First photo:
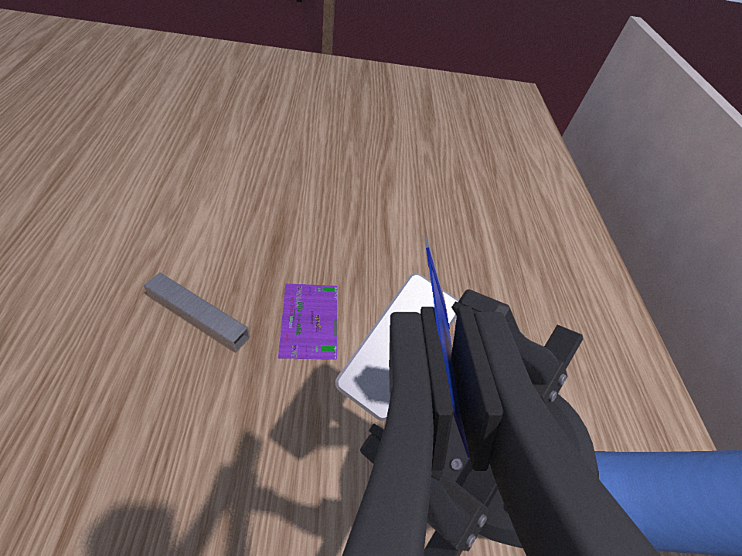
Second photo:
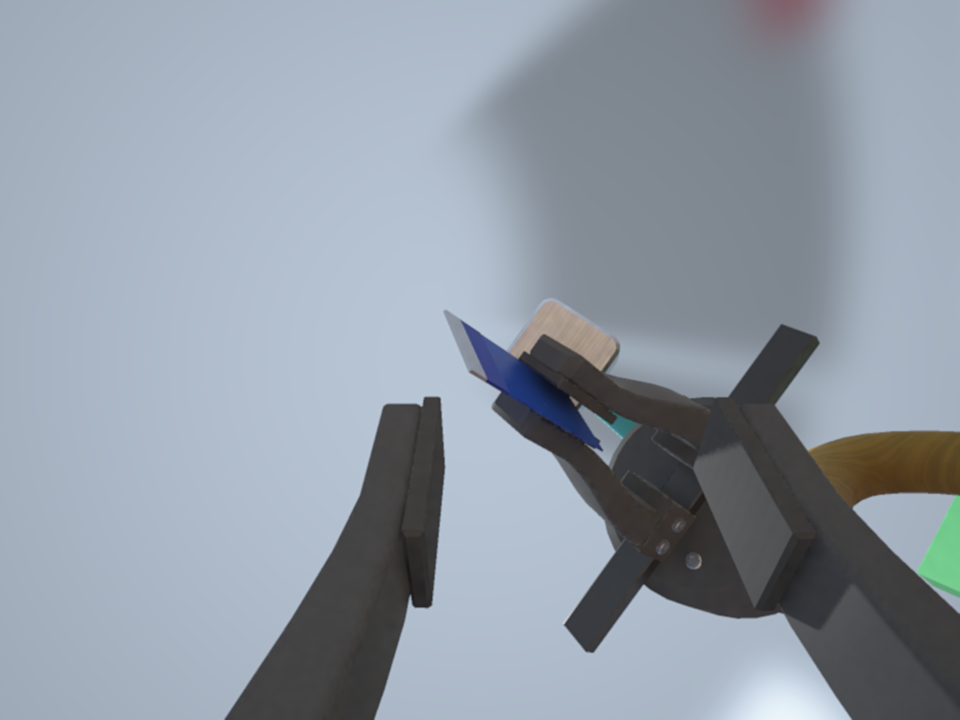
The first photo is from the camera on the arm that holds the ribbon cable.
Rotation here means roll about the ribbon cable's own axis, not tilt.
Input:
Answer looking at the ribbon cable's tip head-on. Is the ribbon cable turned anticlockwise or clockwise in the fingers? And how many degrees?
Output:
clockwise, 17°
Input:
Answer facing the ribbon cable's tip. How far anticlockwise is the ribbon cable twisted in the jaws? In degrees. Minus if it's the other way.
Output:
-17
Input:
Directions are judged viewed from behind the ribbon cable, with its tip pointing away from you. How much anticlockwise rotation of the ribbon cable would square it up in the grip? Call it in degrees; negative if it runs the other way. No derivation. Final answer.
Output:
-17
